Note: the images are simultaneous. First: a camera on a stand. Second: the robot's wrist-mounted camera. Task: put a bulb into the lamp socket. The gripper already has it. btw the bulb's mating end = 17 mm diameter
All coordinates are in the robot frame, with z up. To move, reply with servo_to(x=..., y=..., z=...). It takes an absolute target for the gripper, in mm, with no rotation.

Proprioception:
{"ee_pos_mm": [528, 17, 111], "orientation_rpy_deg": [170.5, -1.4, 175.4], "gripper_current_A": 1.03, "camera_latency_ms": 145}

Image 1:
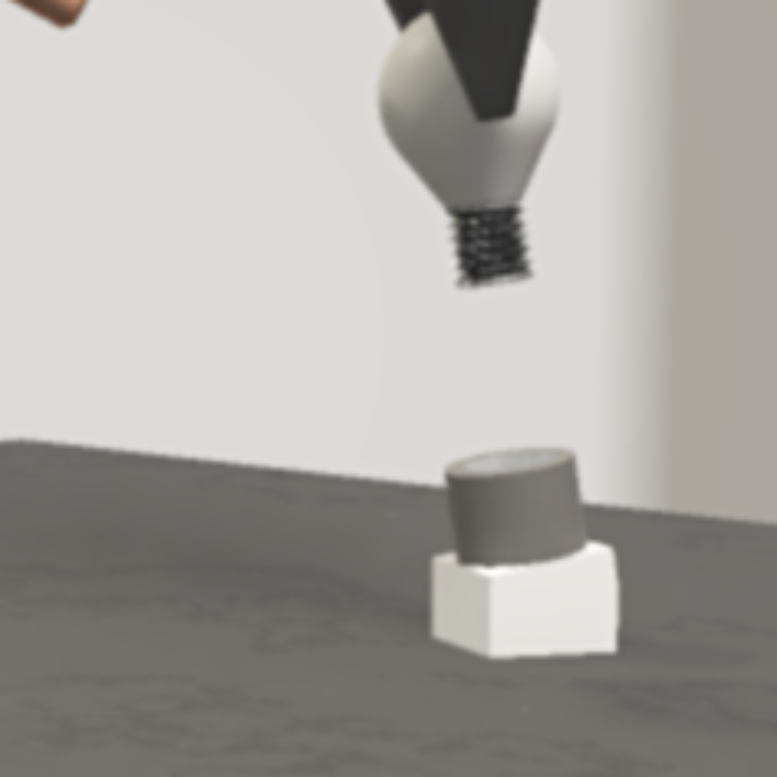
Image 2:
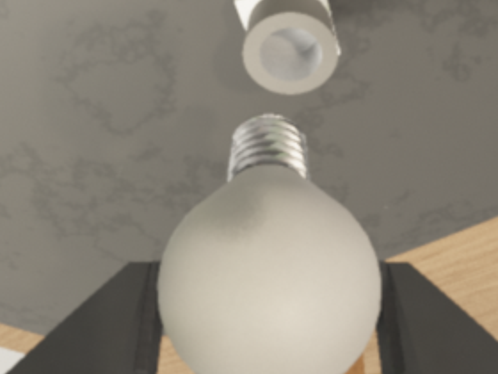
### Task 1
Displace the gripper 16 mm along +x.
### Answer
servo_to(x=544, y=17, z=111)
